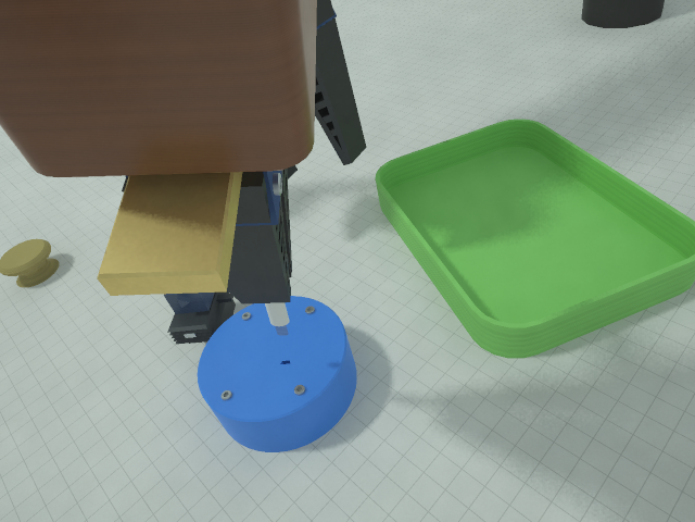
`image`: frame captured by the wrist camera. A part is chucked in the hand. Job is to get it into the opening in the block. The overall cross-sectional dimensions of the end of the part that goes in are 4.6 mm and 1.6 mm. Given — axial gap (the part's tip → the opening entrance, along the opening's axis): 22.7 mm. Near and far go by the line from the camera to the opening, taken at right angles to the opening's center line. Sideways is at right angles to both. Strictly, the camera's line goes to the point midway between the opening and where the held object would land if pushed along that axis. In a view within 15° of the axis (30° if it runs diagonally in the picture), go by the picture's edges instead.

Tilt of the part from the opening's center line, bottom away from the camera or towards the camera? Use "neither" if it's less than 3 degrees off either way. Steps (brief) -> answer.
If it were straight, the part would be seen about 43° from end-on
It's seen about 28° from end-on
Its tail end leans 43 - 28 = 15° towards the camera, so its bottom points away from the camera
Final answer: away
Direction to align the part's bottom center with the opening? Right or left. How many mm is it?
left, 4.1 mm
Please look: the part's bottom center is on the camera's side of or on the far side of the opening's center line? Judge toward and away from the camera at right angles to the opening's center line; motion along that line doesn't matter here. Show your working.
Bottom at [283, 334], opening at [285, 362]
Gap along the axis ≈ 22.7 mm
Pushed straight in, it lands at [297, 366]
Its miss has a component of 9.0 px towards the camera
Scale that way ≈ 1.73 px/mm
Offset = 9.0 / 1.73 = 5.2 mm
Final answer: camera's side
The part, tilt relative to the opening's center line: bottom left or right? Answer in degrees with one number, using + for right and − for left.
-3
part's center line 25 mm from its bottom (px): [275, 304]
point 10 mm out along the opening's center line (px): [279, 348]
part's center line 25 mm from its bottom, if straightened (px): [265, 293]
